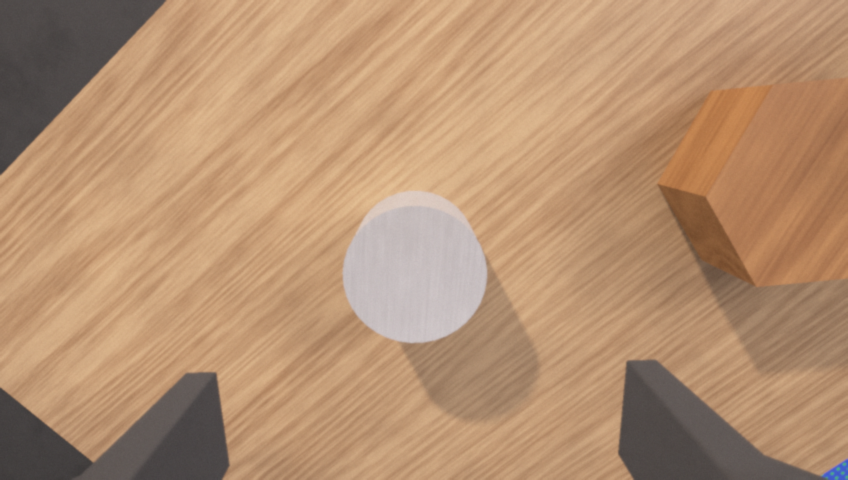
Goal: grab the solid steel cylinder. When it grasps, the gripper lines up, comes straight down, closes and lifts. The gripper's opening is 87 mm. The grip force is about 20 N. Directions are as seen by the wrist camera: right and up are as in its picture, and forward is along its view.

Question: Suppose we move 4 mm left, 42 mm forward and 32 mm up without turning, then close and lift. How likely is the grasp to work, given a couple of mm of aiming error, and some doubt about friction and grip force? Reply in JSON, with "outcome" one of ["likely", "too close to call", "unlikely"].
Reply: {"outcome": "unlikely"}
